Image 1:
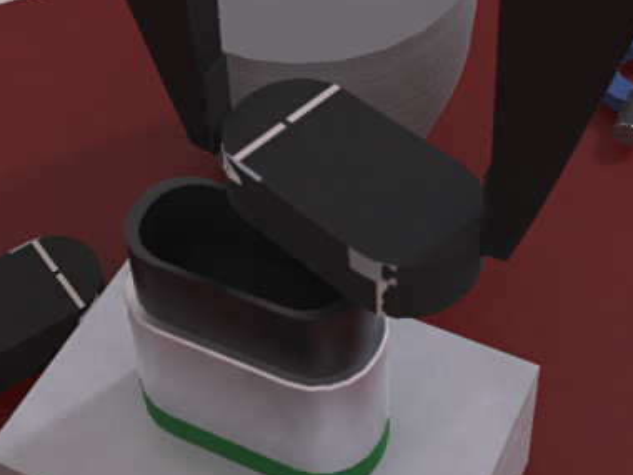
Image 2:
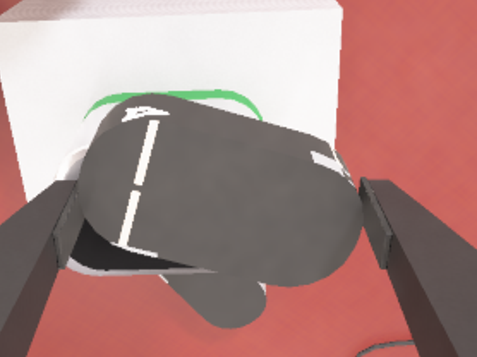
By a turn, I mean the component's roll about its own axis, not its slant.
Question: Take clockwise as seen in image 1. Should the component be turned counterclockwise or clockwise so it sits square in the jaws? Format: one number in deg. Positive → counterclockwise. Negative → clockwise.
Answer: 17
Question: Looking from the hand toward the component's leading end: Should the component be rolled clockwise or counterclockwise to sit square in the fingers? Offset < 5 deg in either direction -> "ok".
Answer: counterclockwise
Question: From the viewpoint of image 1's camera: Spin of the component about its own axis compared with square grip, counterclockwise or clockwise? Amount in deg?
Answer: clockwise, 17 deg
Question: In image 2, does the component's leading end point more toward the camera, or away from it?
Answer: away
